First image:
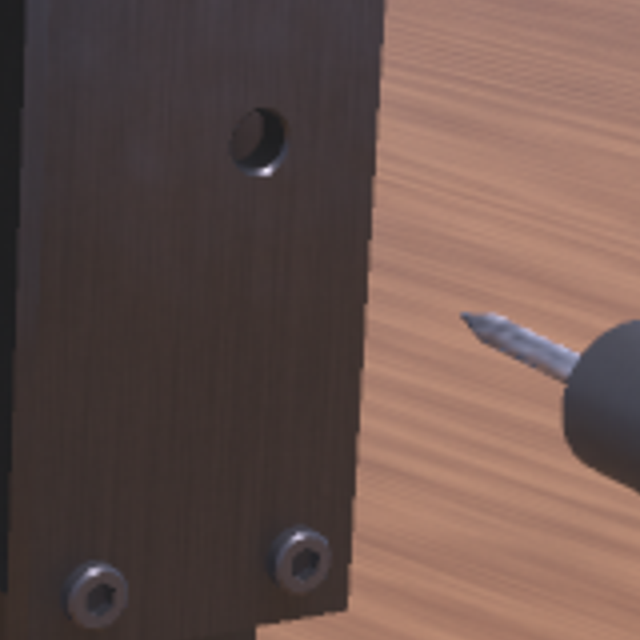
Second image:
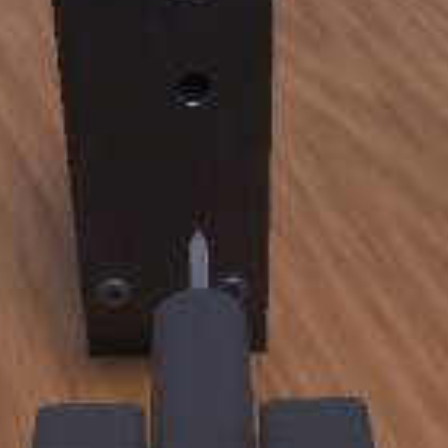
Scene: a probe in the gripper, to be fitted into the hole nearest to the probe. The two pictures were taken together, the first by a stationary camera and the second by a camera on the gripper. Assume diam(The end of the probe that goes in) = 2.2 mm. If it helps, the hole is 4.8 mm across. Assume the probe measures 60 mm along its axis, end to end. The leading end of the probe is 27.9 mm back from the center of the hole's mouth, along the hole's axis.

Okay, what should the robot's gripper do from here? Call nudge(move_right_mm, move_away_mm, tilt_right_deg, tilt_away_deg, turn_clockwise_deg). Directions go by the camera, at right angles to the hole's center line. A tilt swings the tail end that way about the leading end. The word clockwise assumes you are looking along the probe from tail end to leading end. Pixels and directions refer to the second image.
nudge(0.0, -5.8, 0, 0, 0)
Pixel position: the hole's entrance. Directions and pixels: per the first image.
(260, 141)
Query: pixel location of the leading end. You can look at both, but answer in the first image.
(462, 315)
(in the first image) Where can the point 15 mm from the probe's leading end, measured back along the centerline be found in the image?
(586, 376)
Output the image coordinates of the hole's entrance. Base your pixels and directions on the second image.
(194, 88)
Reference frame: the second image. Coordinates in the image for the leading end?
(197, 231)
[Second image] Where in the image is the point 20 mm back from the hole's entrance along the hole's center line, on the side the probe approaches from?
(195, 160)
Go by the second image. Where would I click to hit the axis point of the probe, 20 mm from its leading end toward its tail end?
(200, 327)
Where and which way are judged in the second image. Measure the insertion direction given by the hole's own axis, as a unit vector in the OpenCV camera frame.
[-0.02, -0.63, 0.78]
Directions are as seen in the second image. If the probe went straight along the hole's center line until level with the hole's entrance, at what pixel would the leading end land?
(195, 125)
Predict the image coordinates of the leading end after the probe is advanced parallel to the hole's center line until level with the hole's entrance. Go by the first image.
(257, 213)
